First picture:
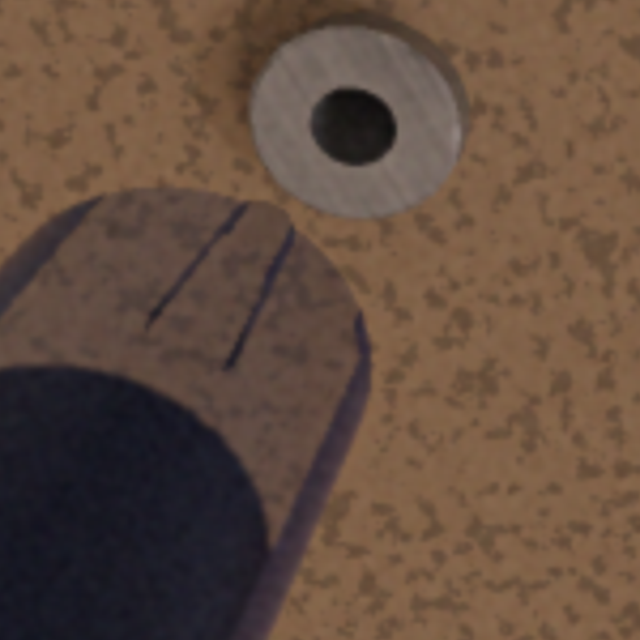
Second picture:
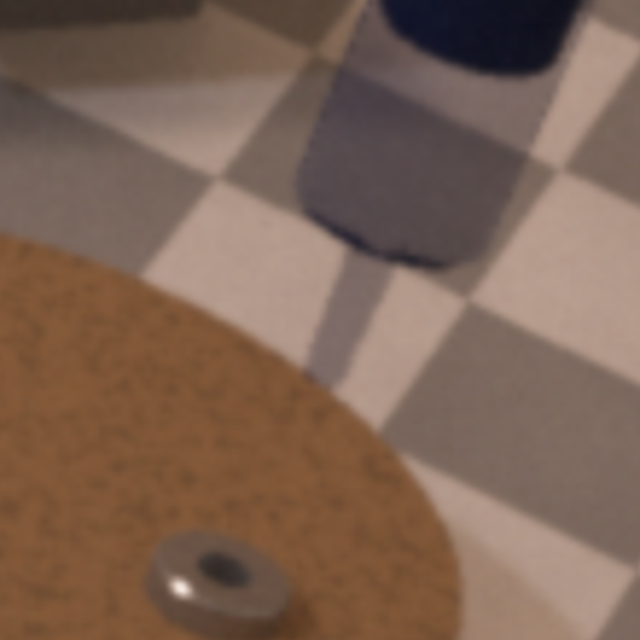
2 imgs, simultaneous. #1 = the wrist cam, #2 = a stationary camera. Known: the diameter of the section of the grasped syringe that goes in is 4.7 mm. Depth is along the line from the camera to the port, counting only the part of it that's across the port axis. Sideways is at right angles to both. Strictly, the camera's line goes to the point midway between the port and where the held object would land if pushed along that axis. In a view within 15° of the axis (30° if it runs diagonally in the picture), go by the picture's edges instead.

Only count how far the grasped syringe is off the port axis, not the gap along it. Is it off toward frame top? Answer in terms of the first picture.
Yes
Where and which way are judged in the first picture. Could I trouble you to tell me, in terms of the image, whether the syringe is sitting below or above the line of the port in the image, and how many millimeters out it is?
Above, 1.1 mm
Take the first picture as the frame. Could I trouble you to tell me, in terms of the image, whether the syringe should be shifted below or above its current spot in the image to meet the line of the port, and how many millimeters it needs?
Below, 1.1 mm
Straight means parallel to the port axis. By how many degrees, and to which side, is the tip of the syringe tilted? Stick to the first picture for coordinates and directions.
2° to the left
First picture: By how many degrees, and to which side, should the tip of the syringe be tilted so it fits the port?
2° to the right
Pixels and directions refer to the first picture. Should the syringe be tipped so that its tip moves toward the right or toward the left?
Its tip should move toward the right.
